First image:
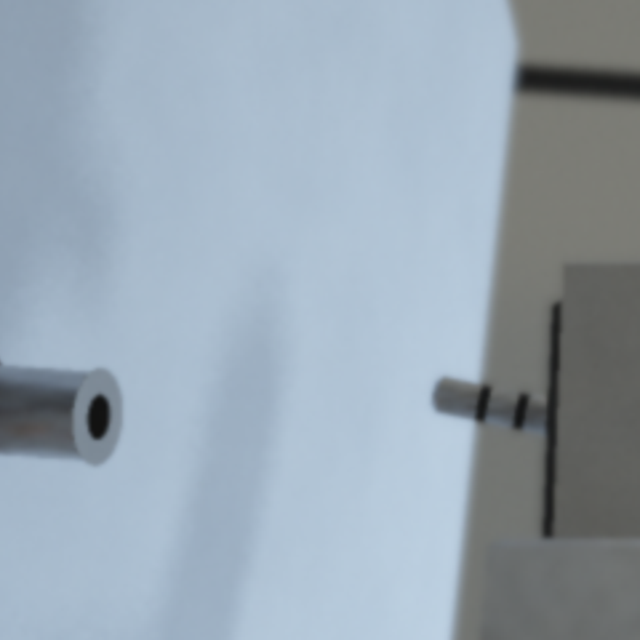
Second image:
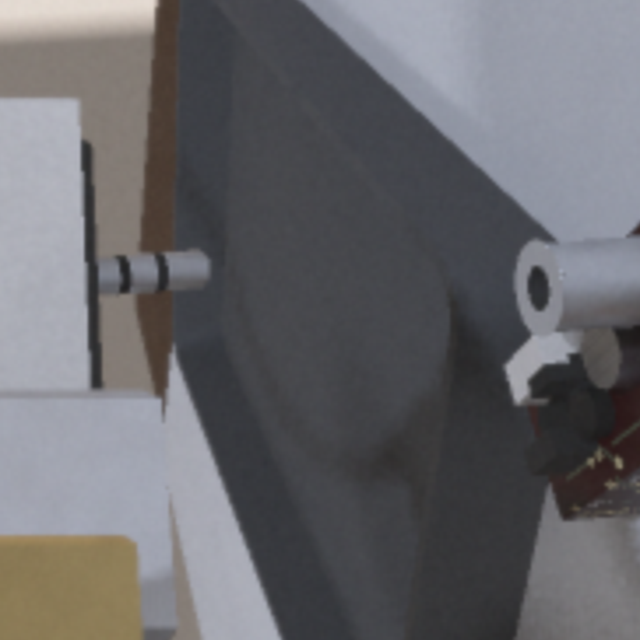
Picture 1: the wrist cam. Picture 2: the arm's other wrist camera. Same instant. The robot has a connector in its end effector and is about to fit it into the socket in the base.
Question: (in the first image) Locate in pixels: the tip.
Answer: [434, 393]

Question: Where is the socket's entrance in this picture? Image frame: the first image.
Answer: [98, 417]

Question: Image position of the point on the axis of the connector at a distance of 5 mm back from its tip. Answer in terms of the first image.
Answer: [487, 404]

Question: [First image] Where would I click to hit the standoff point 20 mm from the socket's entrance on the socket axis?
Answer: [317, 433]

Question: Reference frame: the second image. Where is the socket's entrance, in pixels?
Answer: [538, 288]

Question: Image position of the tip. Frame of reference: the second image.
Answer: [205, 268]

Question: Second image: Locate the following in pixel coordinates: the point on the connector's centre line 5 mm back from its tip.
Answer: [153, 272]

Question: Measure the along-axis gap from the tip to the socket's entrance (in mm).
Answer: 29.9

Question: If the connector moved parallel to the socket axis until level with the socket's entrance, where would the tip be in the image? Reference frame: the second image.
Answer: [521, 244]

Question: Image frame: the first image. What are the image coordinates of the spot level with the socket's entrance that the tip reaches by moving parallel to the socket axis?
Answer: [113, 369]

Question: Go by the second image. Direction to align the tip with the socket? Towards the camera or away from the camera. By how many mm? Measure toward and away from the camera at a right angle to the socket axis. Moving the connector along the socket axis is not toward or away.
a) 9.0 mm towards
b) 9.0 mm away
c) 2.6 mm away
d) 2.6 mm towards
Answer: d

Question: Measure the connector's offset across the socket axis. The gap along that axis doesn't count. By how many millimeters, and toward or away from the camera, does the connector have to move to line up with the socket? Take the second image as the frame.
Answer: 2.6 mm toward the camera.

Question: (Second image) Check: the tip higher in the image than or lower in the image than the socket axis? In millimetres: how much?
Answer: 4.2 mm higher

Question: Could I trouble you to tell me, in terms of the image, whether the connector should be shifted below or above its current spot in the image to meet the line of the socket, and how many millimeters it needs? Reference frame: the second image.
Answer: Below, 4.2 mm

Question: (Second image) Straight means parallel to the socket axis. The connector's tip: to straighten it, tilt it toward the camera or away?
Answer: Toward, by 9°.

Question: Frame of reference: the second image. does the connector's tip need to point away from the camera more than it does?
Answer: no
